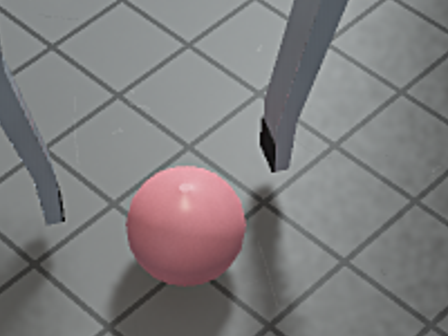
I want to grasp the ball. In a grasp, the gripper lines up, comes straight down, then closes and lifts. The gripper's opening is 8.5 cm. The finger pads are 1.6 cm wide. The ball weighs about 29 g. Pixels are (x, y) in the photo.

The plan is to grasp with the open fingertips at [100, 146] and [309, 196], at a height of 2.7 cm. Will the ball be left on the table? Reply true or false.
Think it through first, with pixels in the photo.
Way in: clear.
The fingers overlap it by 1.1 cm from their tips.
They meet a corner or a slope.
That's too steep for friction to hold.
Answer: true
